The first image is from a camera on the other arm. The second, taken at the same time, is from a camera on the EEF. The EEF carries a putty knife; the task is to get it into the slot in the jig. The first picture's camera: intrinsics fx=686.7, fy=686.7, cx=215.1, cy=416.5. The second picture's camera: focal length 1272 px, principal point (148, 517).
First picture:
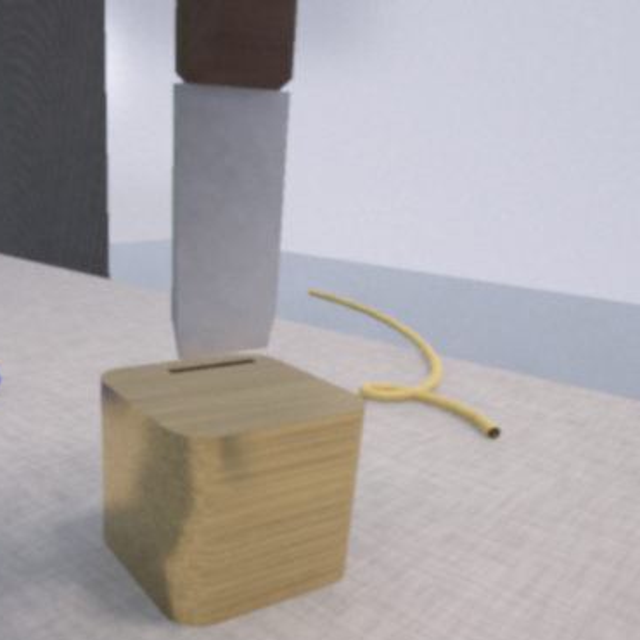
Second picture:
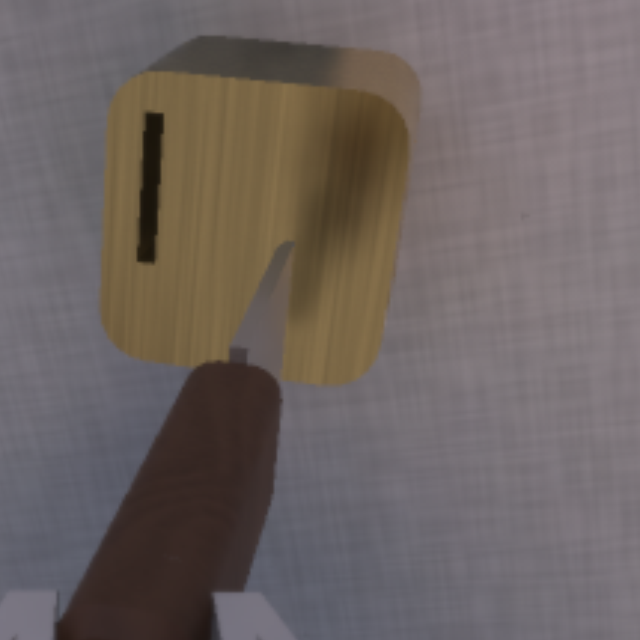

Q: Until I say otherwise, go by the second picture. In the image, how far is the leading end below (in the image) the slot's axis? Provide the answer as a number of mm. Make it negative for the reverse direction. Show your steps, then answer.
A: Leading end at (284, 305), slot at (150, 190)
Gap along the axis ≈ 10.9 mm
Pushed straight in, it lands at (293, 284)
Its miss has a component of 85.2 px toward the bottom of the picture
Scale that way ≈ 6.14 px/mm
Offset = 85.2 / 6.14 = 13.9 mm
Final answer: 13.9

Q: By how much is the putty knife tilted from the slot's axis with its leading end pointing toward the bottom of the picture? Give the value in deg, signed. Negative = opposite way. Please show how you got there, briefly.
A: Leading end at (284, 305)
50 mm back along its center line: (229, 442)
If it were straight, that would be at (228, 436)
The difference has a component of 5.6 px toward the bottom of the picture
At about 7.59 px/mm, that's 5.6 / 7.59 = 0.7 mm
Its tail end leans asin(0.7 / 50) = 1° that way, so its leading end points toward the top of the picture
Final answer: -1
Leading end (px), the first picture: (224, 353)
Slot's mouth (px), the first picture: (213, 365)
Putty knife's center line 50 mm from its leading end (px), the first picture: (234, 77)
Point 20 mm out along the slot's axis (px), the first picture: (216, 284)
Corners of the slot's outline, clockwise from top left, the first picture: (166, 369), (250, 359), (257, 362), (172, 373)
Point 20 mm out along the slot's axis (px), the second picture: (119, 222)
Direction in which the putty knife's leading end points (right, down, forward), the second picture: [0.22, -0.47, 0.85]
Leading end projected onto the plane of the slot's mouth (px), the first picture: (222, 404)
